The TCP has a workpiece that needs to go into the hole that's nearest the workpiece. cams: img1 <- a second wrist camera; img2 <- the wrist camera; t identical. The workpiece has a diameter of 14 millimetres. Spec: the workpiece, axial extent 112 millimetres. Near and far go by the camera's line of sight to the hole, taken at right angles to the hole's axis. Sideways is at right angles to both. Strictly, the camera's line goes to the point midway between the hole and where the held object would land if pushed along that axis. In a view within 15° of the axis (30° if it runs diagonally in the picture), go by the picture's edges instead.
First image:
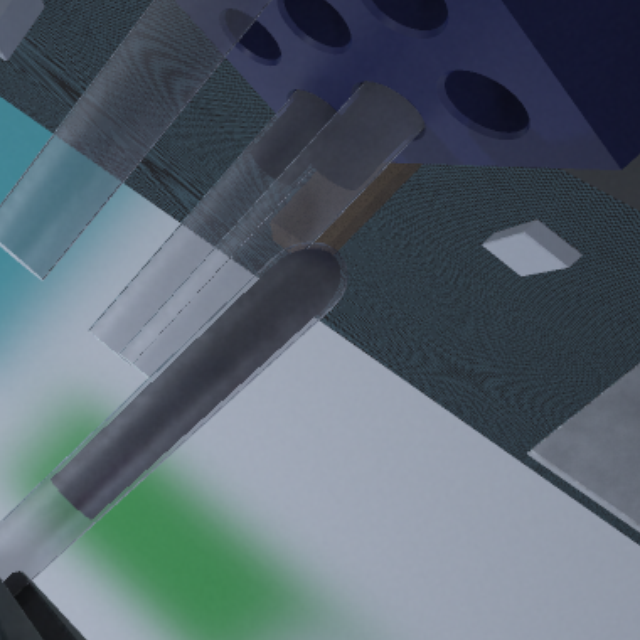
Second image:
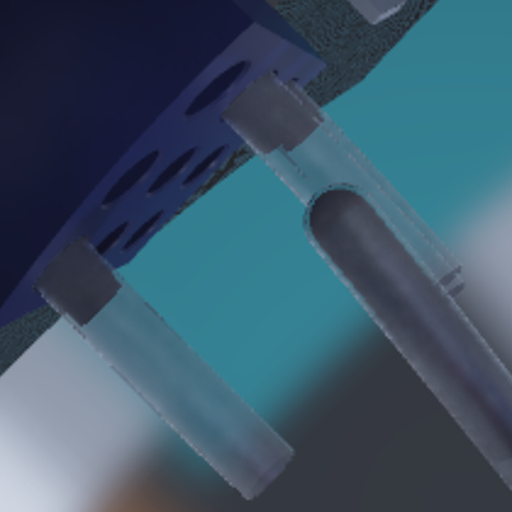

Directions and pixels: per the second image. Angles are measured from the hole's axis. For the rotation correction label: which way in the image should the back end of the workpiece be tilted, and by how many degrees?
Right, 3°
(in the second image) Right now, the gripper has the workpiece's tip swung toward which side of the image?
Right
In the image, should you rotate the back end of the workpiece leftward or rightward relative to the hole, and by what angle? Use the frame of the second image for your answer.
Rightward, 3°
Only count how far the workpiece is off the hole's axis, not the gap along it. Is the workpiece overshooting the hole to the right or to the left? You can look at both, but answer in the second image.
right
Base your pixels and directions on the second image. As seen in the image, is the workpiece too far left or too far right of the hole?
Too far right
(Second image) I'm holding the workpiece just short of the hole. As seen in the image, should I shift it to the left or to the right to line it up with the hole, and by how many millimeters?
To the left, 0.6 mm
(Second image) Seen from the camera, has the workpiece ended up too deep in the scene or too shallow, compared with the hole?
Too deep
